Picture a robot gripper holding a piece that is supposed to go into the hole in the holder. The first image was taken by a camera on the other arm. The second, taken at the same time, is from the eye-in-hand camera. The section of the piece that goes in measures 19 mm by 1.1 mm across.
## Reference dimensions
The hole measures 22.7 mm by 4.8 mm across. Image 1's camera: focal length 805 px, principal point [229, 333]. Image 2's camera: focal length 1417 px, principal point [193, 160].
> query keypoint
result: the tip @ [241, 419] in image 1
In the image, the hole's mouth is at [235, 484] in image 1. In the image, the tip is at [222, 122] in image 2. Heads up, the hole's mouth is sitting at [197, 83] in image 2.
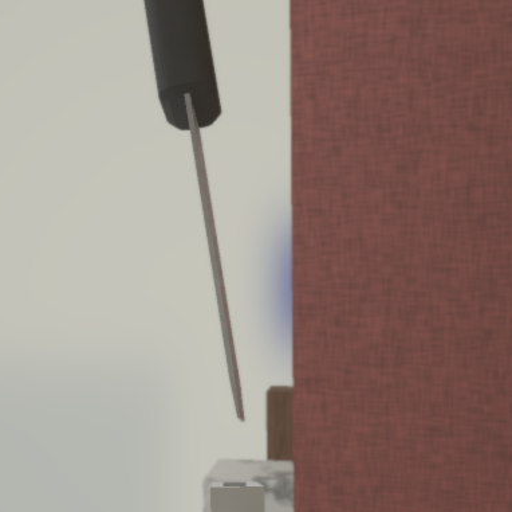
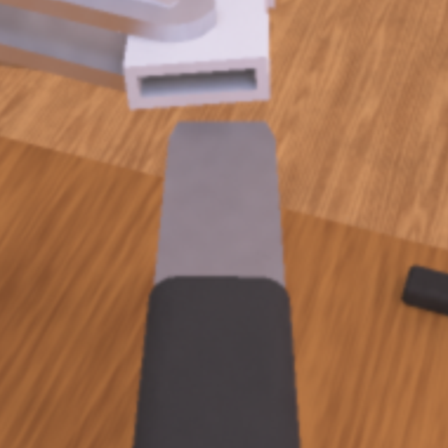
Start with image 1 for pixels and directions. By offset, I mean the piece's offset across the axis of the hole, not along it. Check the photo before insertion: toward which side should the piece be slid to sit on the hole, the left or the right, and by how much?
The left, 1 mm
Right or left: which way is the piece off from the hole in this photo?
It's off to the right.
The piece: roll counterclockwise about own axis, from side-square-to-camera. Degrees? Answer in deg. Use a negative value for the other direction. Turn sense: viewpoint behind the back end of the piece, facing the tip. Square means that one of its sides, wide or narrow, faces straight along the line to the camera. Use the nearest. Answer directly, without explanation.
-3
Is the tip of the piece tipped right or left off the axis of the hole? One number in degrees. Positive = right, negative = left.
8
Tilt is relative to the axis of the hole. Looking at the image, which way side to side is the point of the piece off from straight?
Right
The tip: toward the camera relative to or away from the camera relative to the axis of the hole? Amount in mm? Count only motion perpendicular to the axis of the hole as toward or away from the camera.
5 mm away
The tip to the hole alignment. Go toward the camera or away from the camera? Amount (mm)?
5 mm toward
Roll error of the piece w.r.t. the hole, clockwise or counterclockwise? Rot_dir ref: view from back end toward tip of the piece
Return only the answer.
clockwise
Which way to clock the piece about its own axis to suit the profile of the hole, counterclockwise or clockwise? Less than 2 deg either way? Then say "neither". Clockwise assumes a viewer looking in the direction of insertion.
counterclockwise
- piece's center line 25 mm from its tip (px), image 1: [222, 298]
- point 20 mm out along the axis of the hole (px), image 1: [233, 379]
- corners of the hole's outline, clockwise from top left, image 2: [136, 76], [255, 68], [257, 89], [139, 98]
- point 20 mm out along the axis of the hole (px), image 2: [193, 138]
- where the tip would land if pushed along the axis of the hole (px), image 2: [223, 88]
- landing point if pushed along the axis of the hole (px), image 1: [242, 483]
